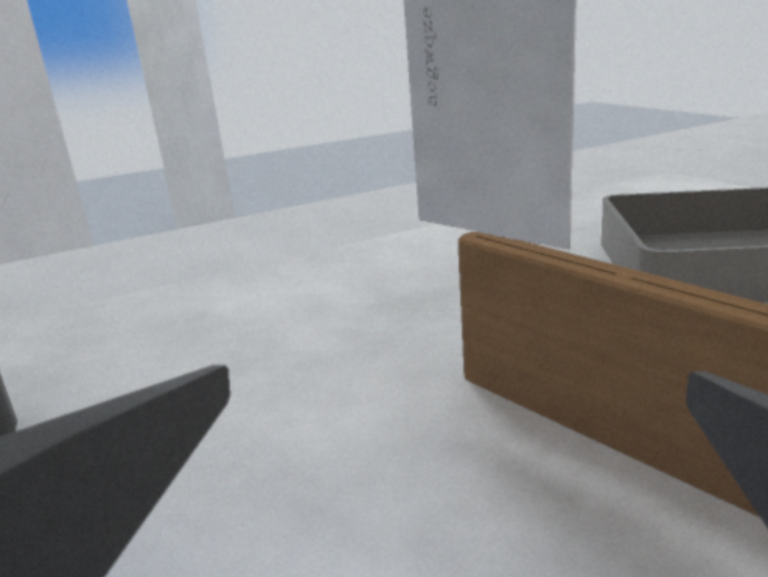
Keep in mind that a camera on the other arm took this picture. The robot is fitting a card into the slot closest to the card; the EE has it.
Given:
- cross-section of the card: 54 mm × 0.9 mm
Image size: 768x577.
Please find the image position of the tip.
[488, 233]
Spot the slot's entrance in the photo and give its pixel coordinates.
[539, 253]
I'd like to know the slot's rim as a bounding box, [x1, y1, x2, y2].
[476, 236, 614, 273]
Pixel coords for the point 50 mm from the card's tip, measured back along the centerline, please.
[483, 40]
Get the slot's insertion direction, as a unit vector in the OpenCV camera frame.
[0.04, 0.89, 0.45]
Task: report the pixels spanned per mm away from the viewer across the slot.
1.1
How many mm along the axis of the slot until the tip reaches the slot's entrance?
6.7 mm
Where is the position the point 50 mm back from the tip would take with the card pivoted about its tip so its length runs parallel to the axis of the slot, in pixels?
[483, 40]
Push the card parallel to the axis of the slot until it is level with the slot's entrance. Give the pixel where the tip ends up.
[489, 256]
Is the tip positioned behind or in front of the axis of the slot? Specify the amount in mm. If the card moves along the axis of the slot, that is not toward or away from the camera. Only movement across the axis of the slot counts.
In front, 1.8 mm
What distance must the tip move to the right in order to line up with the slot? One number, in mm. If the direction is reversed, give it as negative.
14.4
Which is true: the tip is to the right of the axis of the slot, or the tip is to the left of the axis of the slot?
Left
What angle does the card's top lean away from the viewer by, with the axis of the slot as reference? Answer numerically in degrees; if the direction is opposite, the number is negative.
0
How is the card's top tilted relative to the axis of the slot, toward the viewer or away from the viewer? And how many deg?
0 degrees
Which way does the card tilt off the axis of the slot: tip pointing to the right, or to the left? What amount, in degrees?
0 degrees
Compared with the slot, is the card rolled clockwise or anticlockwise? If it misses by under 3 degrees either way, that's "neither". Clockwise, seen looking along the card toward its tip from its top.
Anticlockwise
